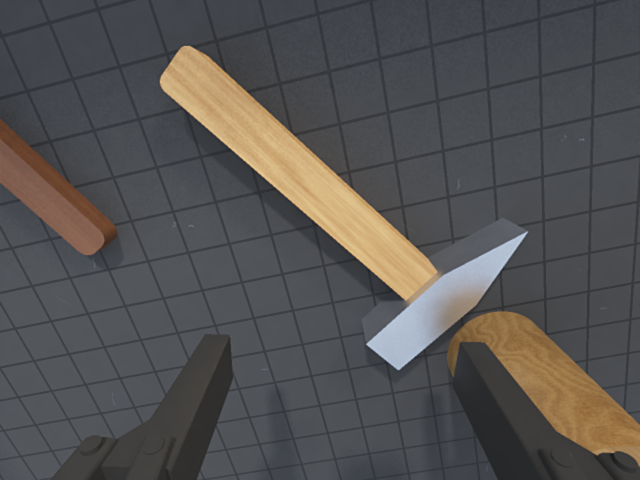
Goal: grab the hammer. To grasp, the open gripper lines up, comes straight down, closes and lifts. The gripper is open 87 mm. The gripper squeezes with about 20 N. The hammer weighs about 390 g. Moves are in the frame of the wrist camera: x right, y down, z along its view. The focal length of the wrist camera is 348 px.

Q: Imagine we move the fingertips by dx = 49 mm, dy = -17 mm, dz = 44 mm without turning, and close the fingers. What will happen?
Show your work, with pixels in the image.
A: Open fingertips: (347, 295) and (516, 300)
Their height above the table: 21 mm
Way in: clear.
The fingers overlap it by 4 mm from their tips.
Width at the pads: 43 mm
Once gripped, the pads press on it about 5° from head-on.
Weight: about 390 g
Center of mass: (418, 288), 11 mm horizontally from the middle of where it's gripped
The pads can hold that.
Answer: It's held firmly, and lifts cleanly.

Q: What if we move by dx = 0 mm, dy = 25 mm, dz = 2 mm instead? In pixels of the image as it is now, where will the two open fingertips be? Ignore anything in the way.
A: (233, 418) and (453, 425)

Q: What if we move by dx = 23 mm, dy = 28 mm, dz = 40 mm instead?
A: (297, 386) and (470, 391)

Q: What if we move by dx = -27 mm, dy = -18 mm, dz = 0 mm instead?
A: (163, 311) and (387, 317)

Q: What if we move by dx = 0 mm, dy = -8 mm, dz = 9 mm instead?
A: (237, 330) and (447, 336)

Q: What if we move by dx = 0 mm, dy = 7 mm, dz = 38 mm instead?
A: (251, 346) and (425, 351)

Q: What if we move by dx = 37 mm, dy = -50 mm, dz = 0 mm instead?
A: (326, 229) and (550, 236)

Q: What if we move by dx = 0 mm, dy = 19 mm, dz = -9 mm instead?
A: (225, 418) and (465, 425)

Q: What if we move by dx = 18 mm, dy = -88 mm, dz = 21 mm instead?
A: (283, 145) and (477, 150)
